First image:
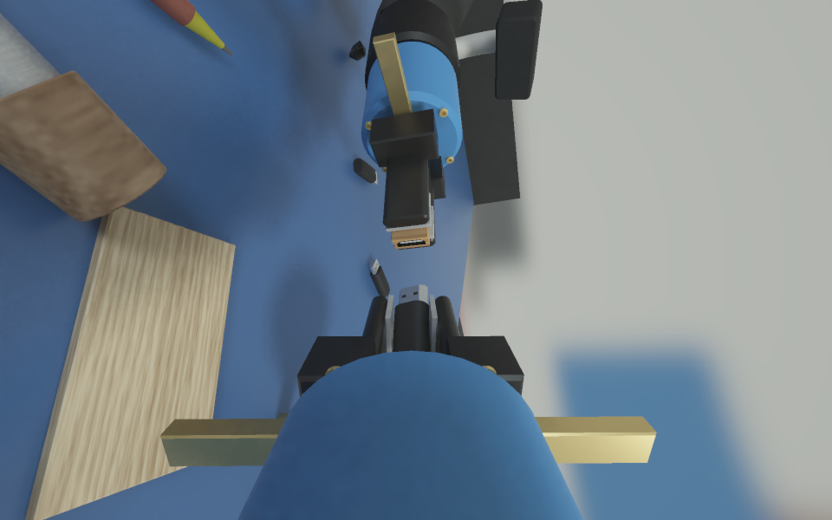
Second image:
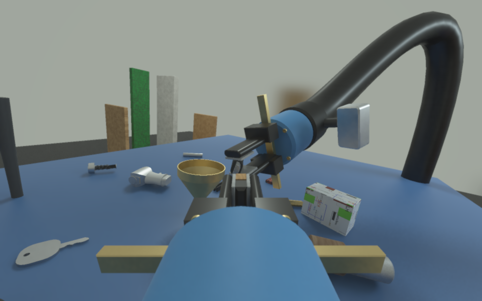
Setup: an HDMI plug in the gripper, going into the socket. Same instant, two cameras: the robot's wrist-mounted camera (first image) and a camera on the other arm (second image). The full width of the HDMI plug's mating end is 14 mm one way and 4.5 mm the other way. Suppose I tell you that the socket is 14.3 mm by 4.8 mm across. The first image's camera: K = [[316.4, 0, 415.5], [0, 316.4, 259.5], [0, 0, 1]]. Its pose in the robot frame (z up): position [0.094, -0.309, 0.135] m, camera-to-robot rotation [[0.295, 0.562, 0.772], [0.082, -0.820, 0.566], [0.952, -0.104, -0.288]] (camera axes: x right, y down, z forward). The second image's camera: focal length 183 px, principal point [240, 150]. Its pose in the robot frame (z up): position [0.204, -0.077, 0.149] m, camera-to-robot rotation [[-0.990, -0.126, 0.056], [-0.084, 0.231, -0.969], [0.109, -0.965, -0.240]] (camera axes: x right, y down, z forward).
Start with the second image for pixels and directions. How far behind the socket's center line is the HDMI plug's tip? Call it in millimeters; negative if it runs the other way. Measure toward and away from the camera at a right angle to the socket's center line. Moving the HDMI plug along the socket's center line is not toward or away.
0.2

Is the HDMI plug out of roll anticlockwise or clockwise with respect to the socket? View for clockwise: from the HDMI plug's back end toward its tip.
Anticlockwise

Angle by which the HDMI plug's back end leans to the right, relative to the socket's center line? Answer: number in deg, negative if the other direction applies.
2

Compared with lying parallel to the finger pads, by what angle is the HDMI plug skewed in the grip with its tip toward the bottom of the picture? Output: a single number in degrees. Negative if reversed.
-1

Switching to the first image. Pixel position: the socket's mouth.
[411, 243]

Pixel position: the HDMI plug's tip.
[412, 288]

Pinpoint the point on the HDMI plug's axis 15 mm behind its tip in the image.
[411, 318]

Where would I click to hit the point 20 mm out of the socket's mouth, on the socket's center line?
[410, 279]

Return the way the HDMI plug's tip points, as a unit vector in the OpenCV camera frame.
[0.02, -0.84, 0.54]

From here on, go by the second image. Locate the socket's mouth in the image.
[241, 183]

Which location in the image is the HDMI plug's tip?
[236, 172]

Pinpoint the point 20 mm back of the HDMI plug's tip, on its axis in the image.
[237, 164]

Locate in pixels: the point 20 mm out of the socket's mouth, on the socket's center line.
[241, 173]

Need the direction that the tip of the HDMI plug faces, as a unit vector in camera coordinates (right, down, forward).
[-0.03, 0.29, -0.96]

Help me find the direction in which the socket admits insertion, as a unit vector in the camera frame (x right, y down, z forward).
[0.00, 0.29, -0.96]

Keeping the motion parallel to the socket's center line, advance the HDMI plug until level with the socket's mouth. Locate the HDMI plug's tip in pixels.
[235, 183]

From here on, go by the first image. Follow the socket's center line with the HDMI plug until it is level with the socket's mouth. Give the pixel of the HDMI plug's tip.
[412, 248]
